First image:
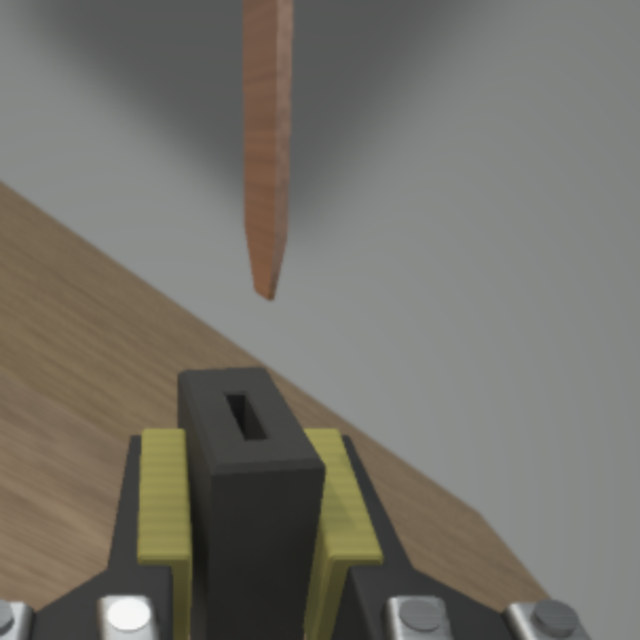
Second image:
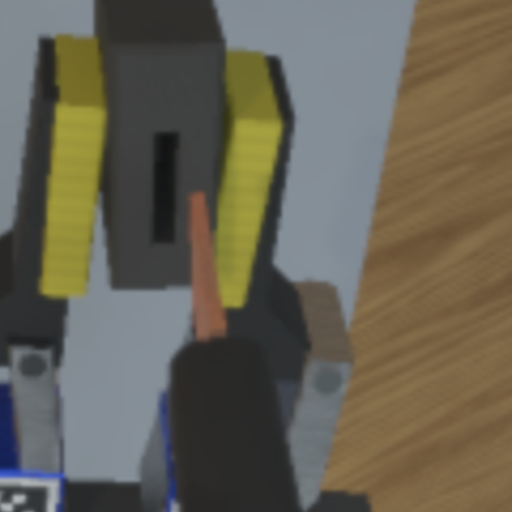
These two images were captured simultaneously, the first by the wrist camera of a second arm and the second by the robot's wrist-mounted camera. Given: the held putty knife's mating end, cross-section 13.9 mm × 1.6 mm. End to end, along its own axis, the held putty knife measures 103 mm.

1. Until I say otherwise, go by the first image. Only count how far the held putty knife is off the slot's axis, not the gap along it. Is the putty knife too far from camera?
Yes
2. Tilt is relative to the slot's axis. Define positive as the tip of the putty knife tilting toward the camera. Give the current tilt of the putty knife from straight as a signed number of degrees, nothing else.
4
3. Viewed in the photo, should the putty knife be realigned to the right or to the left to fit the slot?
Left
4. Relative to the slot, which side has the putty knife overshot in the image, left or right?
Right
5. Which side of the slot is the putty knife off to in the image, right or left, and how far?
Right, 1 mm
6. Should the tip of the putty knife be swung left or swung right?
It should be swung left.
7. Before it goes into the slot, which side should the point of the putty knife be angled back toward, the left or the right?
It should be angled back toward the left.
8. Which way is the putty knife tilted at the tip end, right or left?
Right
